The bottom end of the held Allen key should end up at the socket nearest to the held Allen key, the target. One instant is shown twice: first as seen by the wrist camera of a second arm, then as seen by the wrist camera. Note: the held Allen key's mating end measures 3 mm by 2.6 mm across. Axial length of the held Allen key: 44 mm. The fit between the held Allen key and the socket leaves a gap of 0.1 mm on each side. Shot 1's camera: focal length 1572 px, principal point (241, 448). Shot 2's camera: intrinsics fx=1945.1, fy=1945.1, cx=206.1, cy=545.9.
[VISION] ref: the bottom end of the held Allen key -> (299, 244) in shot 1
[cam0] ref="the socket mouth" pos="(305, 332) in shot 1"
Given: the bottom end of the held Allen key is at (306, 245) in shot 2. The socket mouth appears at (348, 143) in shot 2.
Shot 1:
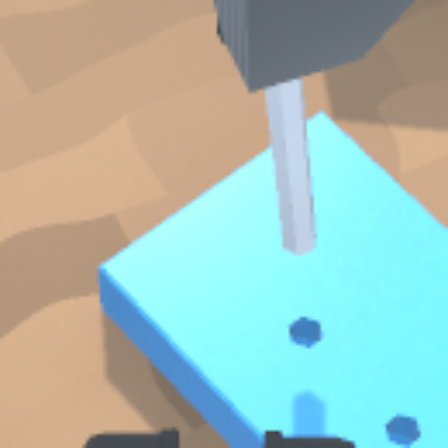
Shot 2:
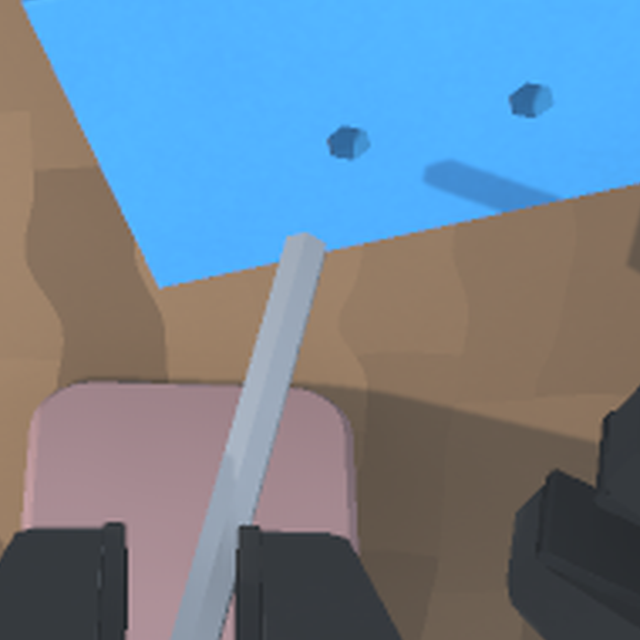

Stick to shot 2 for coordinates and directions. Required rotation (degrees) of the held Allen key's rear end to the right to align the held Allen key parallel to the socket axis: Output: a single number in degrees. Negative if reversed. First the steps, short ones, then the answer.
Leading end at (306, 245)
20 mm back along its center line: (237, 490)
If it were straight, that would be at (313, 487)
The difference has a component of 76.9 px to the left
At about 16.84 px/mm, that's 76.9 / 16.84 = 4.6 mm
Its rear end leans asin(4.6 / 20) = 13° that way, so its leading end points to the right
Answer: 13
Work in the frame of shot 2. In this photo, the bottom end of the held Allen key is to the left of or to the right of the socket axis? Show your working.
Leading end at (306, 245), socket at (348, 143)
Gap along the axis ≈ 9.9 mm
Pushed straight in, it lands at (303, 142)
Its miss has a component of 45.3 px to the left
Scale that way ≈ 14.7 px/mm
Offset = 45.3 / 14.7 = 3.1 mm
Answer: left
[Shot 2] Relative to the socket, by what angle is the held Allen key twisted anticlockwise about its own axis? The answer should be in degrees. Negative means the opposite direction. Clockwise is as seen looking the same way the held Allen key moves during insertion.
-19
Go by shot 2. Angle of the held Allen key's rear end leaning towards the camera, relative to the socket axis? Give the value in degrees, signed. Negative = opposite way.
-2
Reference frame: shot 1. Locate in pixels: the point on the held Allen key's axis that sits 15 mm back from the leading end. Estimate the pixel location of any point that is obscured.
(286, 108)
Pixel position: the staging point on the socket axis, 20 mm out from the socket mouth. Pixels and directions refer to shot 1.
(325, 205)
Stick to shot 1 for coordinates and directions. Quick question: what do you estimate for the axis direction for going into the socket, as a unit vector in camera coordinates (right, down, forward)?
[-0.04, 0.42, 0.91]
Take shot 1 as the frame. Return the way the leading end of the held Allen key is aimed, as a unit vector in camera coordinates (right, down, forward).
[0.10, 0.58, 0.81]
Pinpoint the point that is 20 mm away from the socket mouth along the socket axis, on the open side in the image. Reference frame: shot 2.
(359, 363)
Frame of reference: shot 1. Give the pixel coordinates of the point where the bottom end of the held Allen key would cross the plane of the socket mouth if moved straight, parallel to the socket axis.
(292, 303)
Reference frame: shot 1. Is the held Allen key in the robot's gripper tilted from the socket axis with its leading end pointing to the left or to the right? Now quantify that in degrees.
right, 9°
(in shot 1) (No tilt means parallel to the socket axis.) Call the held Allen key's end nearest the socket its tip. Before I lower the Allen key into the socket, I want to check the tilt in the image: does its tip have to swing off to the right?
No
